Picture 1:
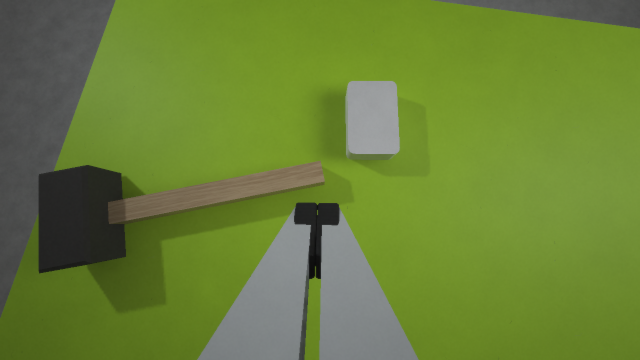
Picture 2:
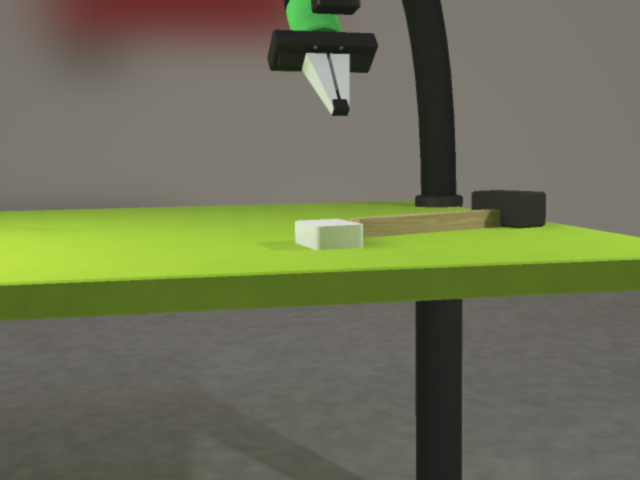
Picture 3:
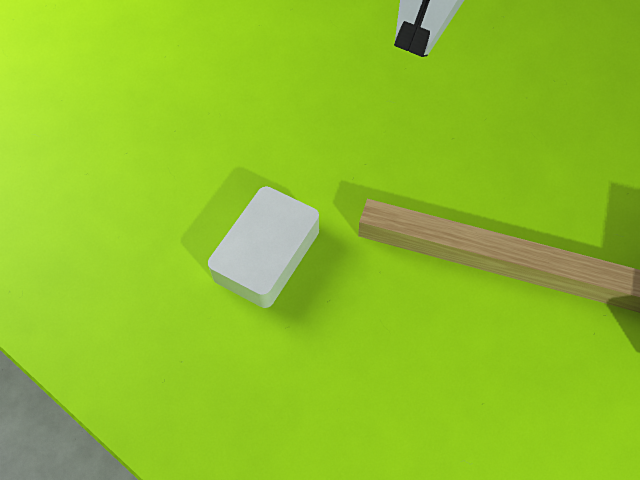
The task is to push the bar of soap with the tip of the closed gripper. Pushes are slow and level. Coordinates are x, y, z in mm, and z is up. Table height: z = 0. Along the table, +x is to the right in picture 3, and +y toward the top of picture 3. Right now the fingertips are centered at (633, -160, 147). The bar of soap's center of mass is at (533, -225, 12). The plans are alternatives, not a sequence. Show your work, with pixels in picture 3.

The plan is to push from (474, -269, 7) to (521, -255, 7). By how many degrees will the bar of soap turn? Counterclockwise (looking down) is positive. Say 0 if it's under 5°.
Center of mass: (265, 245)
Path: (182, 301) to (248, 285)
Looking along the push, its line passes 26 mm right of the center of mass.
Pushing on the right turns it counterclockwise.
Answer: 21

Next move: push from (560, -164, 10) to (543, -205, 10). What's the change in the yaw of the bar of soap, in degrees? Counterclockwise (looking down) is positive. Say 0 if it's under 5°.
Center of mass: (265, 245)
Path: (302, 180) to (278, 224)
Looking along the push, its line passes 1 mm left of the center of mass.
That leaves almost no lever to turn it.
Answer: 0

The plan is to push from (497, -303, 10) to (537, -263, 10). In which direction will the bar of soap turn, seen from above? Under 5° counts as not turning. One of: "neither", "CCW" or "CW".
Center of mass: (265, 245)
Path: (209, 344) to (269, 292)
Looking along the push, its line passes 30 mm right of the center of mass.
Pushing on the right turns it counterclockwise.
Answer: CCW

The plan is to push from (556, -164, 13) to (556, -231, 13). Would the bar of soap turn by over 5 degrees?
Center of mass: (265, 245)
Path: (296, 178) to (295, 252)
Looking along the push, its line passes 22 mm left of the center of mass.
Pushing on the left turns it clockwise.
Answer: Yes

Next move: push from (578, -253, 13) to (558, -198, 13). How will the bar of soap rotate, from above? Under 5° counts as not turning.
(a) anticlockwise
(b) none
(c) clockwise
Center of mass: (265, 245)
Path: (325, 278) to (298, 214)
Looking along the push, its line passes 32 mm right of the center of mass.
Pushing on the right turns it counterclockwise.
Answer: a

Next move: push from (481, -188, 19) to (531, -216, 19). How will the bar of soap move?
Center of mass: (265, 245)
Path: (199, 200) to (262, 231)
Looking along the push, its line passes 6 mm left of the center of mass.
Pushing on the left turns it clockwise.
Answer: It slides, and turns clockwise by about 20° (seen from above).

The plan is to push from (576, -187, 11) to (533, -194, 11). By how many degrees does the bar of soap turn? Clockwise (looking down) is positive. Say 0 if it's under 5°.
Center of mass: (265, 245)
Path: (322, 203) to (266, 211)
Looking along the push, its line passes 31 mm right of the center of mass.
Pushing on the right turns it counterclockwise.
Answer: -17
